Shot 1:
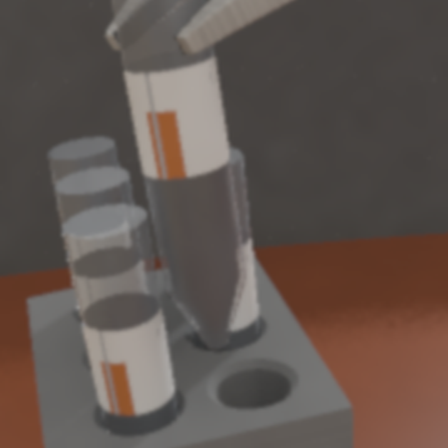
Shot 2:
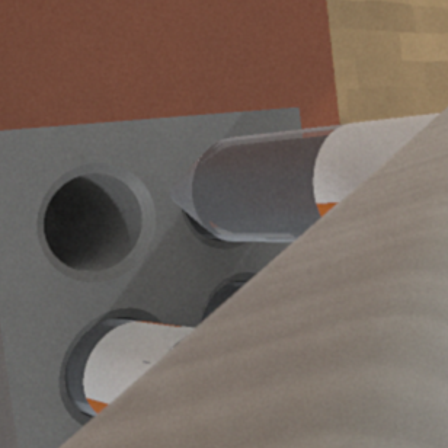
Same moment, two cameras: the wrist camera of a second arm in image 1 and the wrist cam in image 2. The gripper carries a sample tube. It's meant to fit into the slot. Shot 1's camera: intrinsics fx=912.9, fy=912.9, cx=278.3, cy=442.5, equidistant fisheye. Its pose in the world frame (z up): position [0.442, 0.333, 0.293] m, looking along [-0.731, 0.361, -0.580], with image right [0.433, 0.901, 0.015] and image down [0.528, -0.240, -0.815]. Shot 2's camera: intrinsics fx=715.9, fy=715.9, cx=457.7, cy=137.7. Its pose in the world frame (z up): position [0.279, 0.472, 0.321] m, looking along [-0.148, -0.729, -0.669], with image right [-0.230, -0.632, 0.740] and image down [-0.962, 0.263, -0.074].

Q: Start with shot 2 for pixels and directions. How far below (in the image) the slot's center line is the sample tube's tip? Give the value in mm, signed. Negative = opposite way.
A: -5.2

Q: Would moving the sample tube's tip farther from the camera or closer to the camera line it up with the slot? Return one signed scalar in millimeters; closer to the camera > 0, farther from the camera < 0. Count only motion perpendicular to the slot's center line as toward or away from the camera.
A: 8.1

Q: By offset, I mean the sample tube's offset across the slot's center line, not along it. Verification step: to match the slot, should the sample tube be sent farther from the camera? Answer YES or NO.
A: NO

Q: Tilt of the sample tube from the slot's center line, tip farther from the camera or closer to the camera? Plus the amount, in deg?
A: closer, 2 deg

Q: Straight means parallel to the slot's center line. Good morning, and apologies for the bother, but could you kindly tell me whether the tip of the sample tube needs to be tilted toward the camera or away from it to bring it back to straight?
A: Away
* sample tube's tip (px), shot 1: (217, 344)
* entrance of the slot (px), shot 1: (252, 383)
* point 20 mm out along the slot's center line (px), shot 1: (245, 316)
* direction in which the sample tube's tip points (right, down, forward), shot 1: [0.11, 0.80, 0.59]
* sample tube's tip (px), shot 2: (180, 191)
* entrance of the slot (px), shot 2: (100, 222)
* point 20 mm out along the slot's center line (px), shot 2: (153, 220)
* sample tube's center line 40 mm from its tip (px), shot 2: (324, 184)
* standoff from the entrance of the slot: 16.2 mm
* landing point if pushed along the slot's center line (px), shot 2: (137, 194)
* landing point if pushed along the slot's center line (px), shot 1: (224, 398)

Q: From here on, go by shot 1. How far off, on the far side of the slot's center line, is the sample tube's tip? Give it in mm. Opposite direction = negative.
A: -5.7
